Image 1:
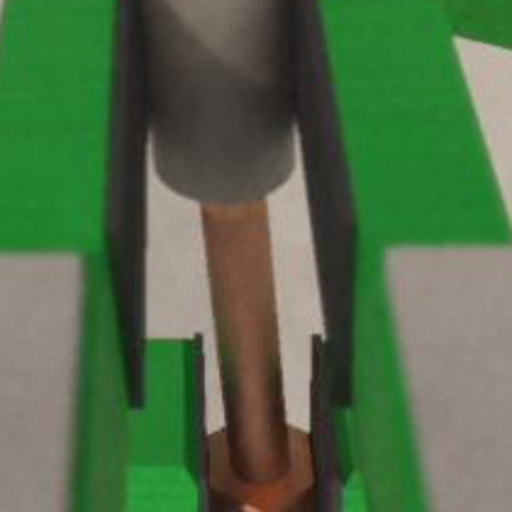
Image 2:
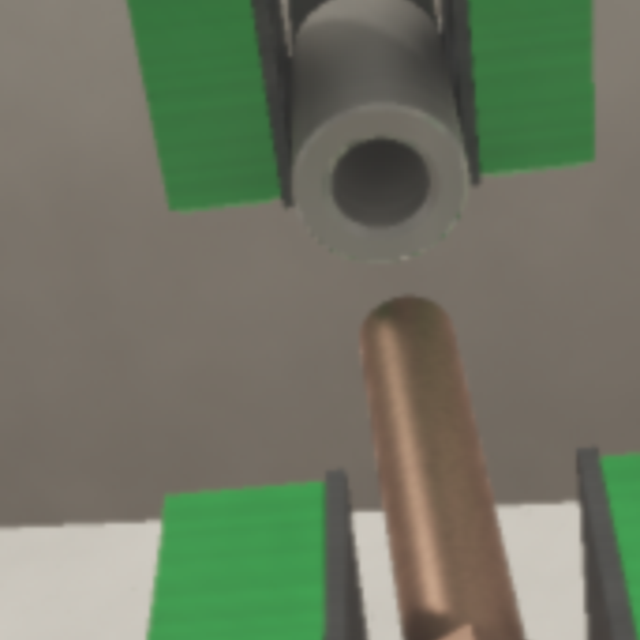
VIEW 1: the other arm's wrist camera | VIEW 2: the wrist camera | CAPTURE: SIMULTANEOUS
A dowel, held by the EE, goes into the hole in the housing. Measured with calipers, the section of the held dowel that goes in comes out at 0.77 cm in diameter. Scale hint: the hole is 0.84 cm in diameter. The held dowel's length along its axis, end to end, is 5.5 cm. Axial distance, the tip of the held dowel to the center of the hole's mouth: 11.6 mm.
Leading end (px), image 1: (232, 195)
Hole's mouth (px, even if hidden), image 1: (223, 158)
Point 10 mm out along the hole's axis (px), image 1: (228, 233)
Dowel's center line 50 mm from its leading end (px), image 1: (263, 495)
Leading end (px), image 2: (406, 337)
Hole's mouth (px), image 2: (380, 187)
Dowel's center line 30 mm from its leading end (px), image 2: (452, 578)
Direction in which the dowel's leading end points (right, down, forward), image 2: [-0.04, -0.52, 0.85]
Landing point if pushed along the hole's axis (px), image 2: (398, 266)
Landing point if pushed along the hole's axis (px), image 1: (227, 112)
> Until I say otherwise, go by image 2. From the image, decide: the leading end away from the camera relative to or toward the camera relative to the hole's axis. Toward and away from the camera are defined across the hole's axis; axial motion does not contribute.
Away
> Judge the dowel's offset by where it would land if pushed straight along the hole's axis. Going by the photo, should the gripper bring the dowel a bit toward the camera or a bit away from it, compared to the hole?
A bit toward the camera, 8 mm.
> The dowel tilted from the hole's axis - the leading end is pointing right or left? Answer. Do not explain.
Left
